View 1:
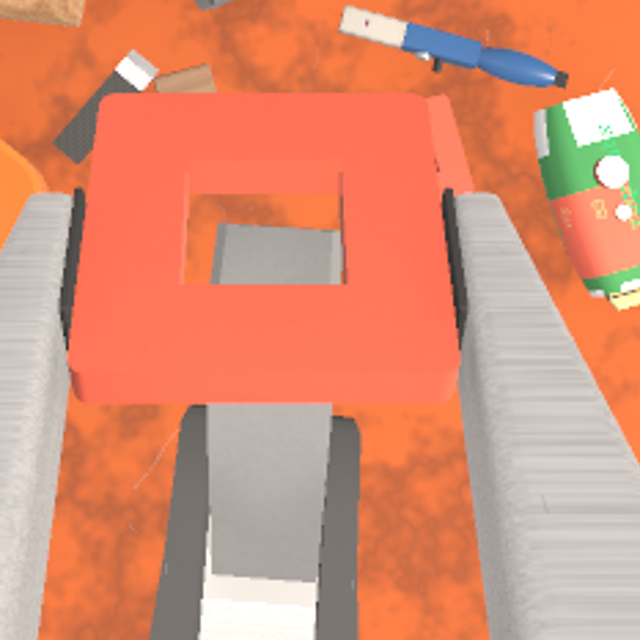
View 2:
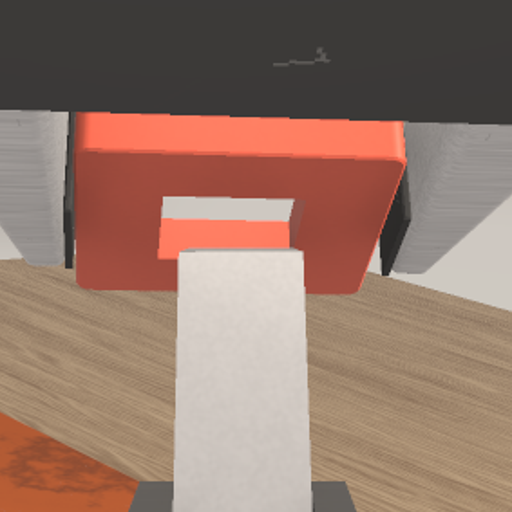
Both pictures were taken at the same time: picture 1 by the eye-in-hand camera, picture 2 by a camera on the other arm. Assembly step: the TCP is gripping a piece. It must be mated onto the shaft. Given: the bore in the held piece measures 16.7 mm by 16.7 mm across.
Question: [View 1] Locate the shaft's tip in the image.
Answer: [276, 268]
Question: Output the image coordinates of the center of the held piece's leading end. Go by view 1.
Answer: [263, 252]
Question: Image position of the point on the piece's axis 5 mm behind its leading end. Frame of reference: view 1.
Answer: [263, 223]
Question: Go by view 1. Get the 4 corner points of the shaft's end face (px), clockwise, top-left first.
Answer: [227, 224], [332, 231], [328, 315], [216, 307]
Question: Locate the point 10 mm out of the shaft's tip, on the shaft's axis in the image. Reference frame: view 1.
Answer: [278, 207]
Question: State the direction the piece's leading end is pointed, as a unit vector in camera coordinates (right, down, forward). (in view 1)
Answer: [0.00, 0.71, 0.70]
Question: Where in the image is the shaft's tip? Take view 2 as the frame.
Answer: [240, 271]
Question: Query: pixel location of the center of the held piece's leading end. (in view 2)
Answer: [229, 230]
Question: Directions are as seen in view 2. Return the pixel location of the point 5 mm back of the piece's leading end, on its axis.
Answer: [229, 193]
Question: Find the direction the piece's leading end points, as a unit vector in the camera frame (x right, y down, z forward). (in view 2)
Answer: [0.02, 0.83, -0.56]
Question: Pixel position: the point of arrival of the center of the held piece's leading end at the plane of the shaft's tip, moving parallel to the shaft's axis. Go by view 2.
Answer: [229, 264]
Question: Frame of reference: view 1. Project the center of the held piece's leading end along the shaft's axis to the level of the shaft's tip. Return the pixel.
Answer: [263, 280]
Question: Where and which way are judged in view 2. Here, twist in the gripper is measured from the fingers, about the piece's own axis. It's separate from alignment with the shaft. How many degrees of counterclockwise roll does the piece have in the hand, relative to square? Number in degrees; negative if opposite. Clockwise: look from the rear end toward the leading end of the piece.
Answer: 0
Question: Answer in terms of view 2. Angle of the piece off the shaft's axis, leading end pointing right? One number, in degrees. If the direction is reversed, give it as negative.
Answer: 1
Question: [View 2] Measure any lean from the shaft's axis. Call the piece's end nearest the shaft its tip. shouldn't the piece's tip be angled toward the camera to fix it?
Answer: yes
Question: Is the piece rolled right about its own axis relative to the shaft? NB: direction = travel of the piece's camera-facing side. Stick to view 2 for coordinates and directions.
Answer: Yes
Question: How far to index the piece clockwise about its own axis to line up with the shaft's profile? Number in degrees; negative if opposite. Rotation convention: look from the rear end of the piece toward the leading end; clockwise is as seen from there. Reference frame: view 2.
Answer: 4
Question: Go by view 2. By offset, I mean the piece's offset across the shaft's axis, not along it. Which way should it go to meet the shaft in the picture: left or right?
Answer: Right
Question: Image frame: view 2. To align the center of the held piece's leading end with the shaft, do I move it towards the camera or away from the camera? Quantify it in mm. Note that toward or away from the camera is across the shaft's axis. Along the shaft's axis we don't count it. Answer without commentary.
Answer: Away, 1.9 mm
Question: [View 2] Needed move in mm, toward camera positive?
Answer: -1.9 mm
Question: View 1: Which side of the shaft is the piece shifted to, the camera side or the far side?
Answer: The camera side, 1.8 mm.
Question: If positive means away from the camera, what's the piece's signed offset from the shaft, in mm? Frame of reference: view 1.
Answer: -1.8 mm
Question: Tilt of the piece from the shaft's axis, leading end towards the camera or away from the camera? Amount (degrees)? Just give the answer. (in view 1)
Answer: Away, 2°
